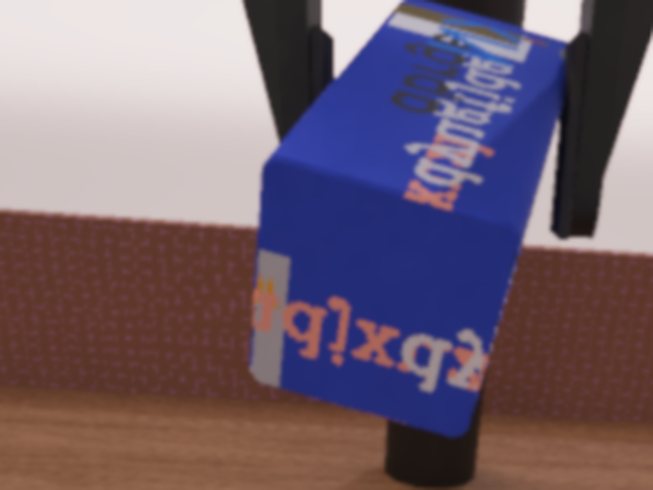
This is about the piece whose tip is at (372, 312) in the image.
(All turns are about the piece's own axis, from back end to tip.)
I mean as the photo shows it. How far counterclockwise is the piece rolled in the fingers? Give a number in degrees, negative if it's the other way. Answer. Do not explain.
-10
